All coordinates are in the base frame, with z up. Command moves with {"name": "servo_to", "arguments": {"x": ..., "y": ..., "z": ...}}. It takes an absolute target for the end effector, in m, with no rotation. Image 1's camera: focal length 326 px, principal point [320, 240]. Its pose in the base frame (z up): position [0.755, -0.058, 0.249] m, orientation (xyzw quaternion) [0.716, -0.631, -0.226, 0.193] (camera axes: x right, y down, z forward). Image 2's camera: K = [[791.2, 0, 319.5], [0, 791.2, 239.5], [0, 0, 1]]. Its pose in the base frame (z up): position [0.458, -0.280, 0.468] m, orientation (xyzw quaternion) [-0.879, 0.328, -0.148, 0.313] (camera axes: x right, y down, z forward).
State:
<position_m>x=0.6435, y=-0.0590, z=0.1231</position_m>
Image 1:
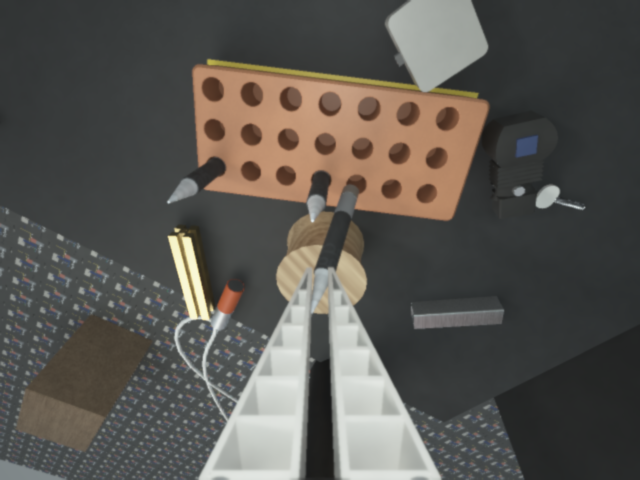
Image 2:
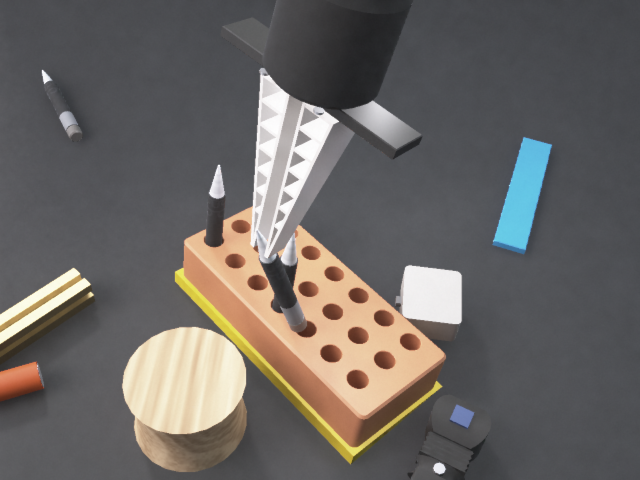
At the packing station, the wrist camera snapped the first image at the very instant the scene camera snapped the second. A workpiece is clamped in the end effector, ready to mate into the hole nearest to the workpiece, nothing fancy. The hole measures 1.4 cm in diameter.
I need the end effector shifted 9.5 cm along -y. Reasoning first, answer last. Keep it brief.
Now at x=0.6435, y=-0.0590, z=0.1231
Move by x=0.0000, y=-0.0950, z=0.0000
x: 0.6435 + 0.0000 = 0.6435
y: -0.0590 - 0.0950 = -0.1540
z: 0.1231 + 0.0000 = 0.1231
So: {"name": "servo_to", "arguments": {"x": 0.6435, "y": -0.1540, "z": 0.1231}}

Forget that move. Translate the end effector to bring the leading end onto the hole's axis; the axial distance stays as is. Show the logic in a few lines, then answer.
Now at x=0.6435, y=-0.0590, z=0.1231
Move by x=0.0037, y=-0.0032, z=-0.0004
x: 0.6435 + 0.0037 = 0.6472
y: -0.0590 - 0.0032 = -0.0622
z: 0.1231 - 0.0004 = 0.1227
So: {"name": "servo_to", "arguments": {"x": 0.6472, "y": -0.0622, "z": 0.1227}}
